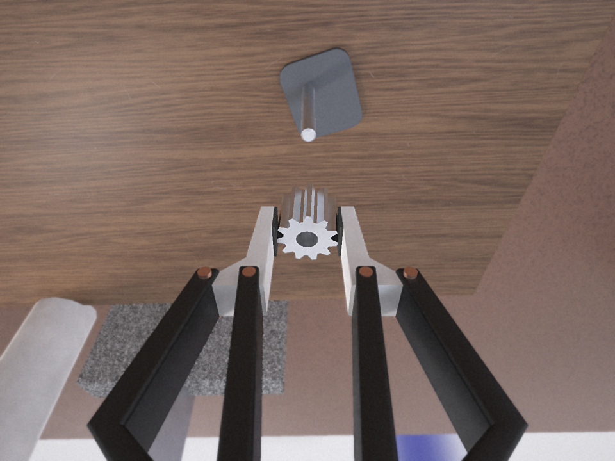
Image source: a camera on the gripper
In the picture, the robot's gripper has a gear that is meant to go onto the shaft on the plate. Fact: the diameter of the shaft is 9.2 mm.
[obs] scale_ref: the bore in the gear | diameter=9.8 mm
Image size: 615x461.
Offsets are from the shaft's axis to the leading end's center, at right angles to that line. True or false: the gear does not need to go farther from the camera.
False
